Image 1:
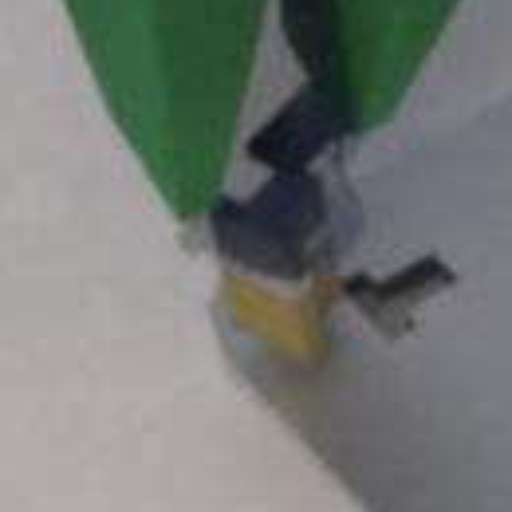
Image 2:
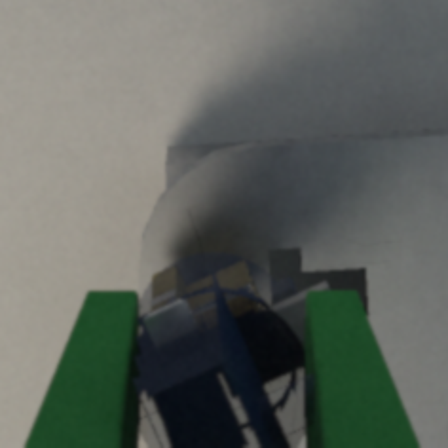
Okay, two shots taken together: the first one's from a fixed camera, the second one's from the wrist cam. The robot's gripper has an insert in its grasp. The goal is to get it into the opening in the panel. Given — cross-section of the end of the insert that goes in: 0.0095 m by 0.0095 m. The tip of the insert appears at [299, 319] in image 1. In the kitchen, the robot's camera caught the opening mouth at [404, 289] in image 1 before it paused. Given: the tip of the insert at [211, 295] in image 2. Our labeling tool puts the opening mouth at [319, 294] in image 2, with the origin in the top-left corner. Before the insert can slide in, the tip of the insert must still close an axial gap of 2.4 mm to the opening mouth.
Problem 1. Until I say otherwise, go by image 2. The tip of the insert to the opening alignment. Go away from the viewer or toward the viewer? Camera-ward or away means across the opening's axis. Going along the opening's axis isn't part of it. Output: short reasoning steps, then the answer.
Image 2: tip at [211, 295], opening at [319, 294]
Image 1: tip at [299, 319], opening at [404, 289]
Let g be the gap along the axis, d the offset away from image 2's camera, and s the offset to the right in image 2
s ≈ -11.4 mm
In image 2 it looks -2.9 mm out along the axis: 0.29 g + 0.95 d + 0.12 s = -2.9
In image 1 it looks -1.1 mm out along the axis: 0.69 g - 0.62 d + 0.37 s = -1.1
Solving: g = 2.4 mm, d = -2.3 mm
=> Away
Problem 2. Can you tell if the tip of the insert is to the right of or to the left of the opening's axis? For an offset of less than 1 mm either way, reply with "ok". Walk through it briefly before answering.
Tip at [211, 295], opening at [319, 294]
Gap along the axis ≈ 2.4 mm
Pushed straight in, it lands at [211, 289]
Its miss has a component of 106.0 px to the left
Scale that way ≈ 9.33 px/mm
Offset = 106.0 / 9.33 = 11.4 mm
=> Left
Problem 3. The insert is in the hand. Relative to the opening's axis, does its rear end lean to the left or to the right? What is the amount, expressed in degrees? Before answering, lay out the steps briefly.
Tip at [211, 295]
30 mm back along its center line: [222, 399]
If it were straight, that would be at [214, 398]
The difference has a component of 8.3 px to the right
At about 11.78 px/mm, that's 8.3 / 11.78 = 0.7 mm
Its rear end leans asin(0.7 / 30) = 1° that way, so its tip points to the left
=> Right, 1°
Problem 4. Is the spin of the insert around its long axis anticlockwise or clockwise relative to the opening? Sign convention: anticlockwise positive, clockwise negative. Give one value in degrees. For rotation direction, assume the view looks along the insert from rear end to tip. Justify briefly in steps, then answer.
Across its tip, its midline runs from [172, 313] to [250, 278]
Matched to the opening, that would run from [169, 298] to [253, 292]
So it's rolled about 20° anticlockwise
=> 20
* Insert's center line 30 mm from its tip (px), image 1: [255, 100]
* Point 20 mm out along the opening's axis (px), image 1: [376, 149]
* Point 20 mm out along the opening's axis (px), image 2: [336, 356]
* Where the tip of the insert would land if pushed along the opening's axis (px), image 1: [303, 335]
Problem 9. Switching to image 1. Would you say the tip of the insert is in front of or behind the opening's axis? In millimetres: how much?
In front, 3.6 mm
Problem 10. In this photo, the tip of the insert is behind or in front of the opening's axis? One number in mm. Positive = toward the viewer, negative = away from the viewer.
3.6
